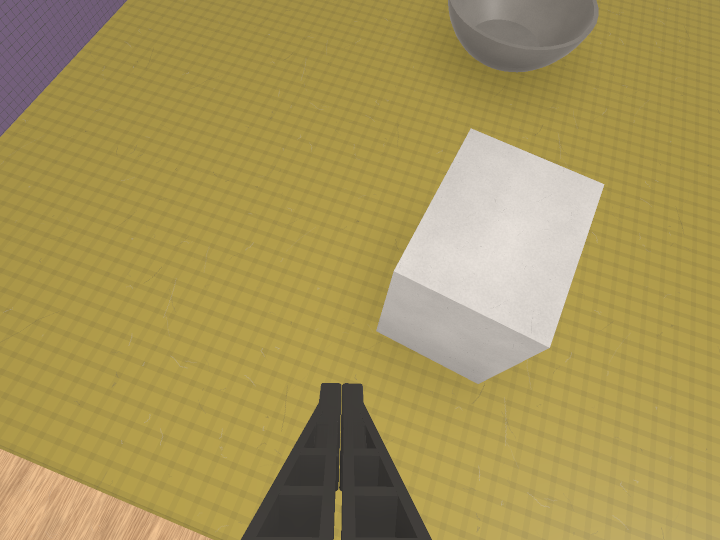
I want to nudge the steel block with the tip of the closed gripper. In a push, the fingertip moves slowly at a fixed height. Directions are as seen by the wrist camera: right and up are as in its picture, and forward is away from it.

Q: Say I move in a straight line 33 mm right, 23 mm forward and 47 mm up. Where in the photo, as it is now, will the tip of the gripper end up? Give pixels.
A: (415, 280)

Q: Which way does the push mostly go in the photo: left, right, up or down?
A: up

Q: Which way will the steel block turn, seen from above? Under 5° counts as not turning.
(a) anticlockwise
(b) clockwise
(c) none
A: b

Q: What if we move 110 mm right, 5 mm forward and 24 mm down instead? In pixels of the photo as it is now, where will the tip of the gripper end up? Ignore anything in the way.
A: (604, 452)

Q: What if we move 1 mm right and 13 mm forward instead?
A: (344, 388)

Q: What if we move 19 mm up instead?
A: (341, 351)

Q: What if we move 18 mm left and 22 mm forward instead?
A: (305, 383)

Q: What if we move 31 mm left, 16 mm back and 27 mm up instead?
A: (256, 338)

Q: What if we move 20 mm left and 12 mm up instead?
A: (293, 368)
